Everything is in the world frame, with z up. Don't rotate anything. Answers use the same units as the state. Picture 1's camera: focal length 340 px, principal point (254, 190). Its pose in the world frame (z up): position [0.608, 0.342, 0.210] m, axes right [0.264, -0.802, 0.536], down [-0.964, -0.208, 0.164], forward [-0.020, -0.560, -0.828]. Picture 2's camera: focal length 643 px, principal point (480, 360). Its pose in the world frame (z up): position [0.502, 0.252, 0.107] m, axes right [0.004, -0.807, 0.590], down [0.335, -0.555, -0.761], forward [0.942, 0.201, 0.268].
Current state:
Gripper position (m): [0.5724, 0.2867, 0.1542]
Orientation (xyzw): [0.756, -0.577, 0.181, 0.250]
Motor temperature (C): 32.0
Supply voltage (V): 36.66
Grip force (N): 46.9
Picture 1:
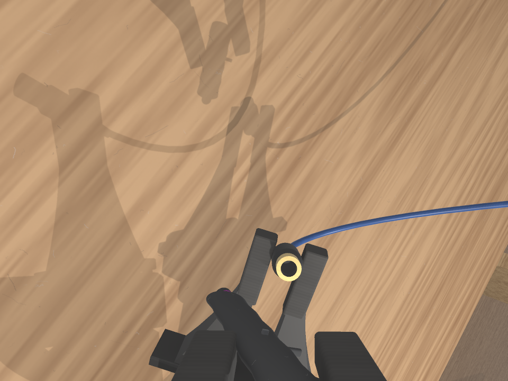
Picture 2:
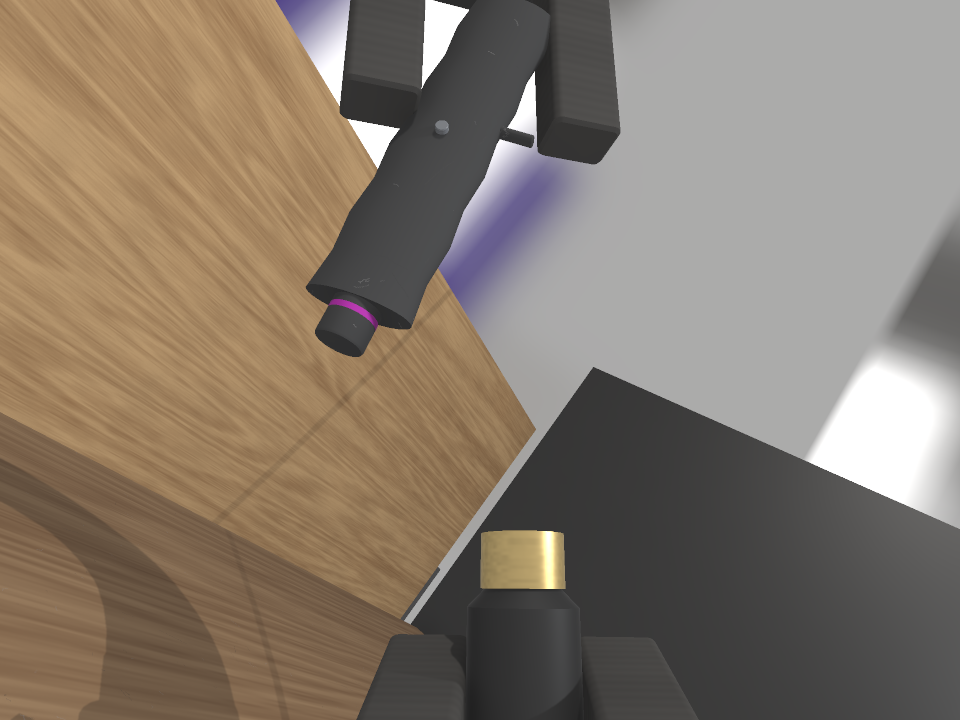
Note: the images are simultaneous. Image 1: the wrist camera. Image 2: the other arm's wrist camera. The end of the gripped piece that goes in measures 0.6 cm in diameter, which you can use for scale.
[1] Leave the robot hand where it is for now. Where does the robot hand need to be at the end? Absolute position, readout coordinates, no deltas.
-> [0.5724, 0.2867, 0.1542]
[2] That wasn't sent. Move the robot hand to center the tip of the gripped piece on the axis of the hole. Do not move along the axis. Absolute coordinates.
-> [0.5828, 0.2696, 0.1664]
